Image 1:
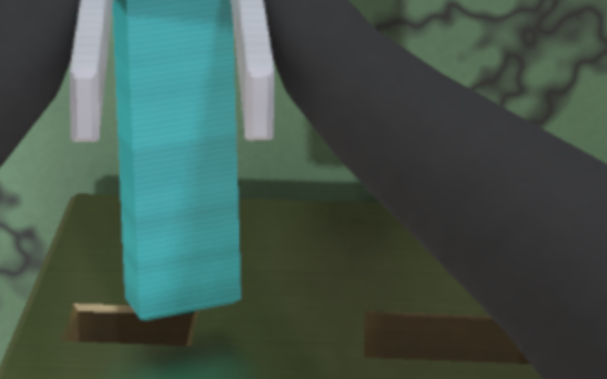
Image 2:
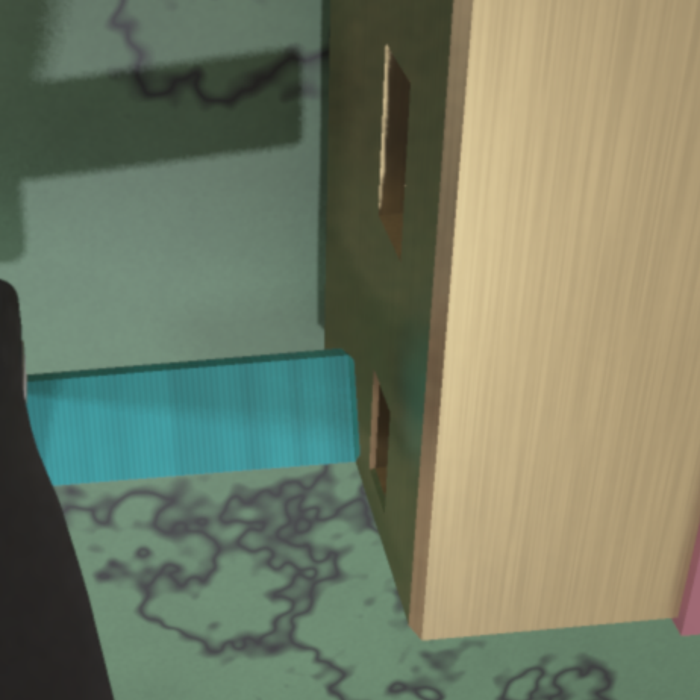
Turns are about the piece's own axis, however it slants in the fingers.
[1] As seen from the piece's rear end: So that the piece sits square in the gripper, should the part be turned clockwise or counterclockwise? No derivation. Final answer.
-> clockwise

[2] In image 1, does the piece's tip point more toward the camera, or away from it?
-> away

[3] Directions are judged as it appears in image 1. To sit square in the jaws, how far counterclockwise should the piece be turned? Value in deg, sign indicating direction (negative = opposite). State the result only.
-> -19
